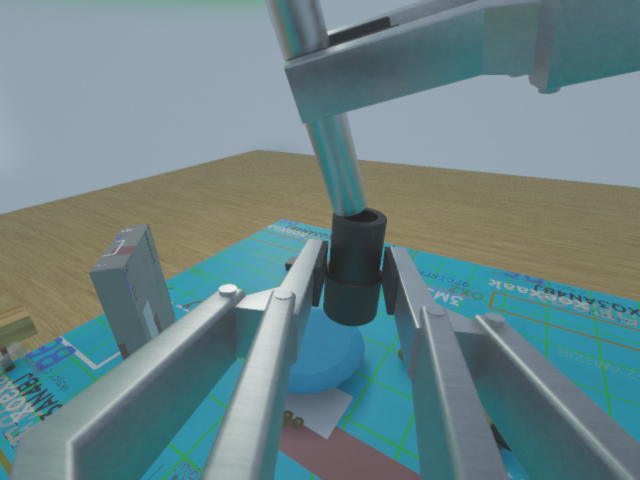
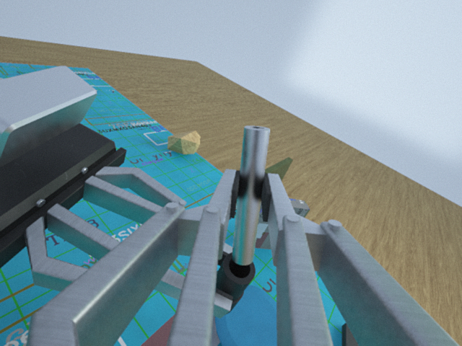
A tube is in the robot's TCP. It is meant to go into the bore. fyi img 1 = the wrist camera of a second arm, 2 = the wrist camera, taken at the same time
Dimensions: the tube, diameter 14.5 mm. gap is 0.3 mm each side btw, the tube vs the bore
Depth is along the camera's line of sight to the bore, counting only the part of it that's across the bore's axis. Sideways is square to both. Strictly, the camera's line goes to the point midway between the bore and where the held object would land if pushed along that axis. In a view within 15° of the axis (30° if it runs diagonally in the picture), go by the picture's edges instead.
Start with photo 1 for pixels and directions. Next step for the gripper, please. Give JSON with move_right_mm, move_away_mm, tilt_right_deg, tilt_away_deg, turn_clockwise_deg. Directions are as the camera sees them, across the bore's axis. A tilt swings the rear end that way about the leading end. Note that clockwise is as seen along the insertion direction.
{"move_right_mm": 4.4, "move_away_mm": 0.5, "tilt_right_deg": 17, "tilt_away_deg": 18, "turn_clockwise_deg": 0}
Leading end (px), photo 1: (350, 205)
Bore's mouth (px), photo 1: (359, 215)
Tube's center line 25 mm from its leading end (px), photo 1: (334, 150)
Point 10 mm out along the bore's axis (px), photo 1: (362, 192)
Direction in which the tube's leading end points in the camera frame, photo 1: [0.27, 0.74, 0.62]
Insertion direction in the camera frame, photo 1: [-0.06, 0.91, 0.42]
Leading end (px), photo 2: (242, 257)
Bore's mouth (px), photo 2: (239, 266)
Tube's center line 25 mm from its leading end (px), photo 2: (246, 224)
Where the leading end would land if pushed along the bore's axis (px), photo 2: (240, 260)
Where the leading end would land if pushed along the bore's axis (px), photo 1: (349, 214)
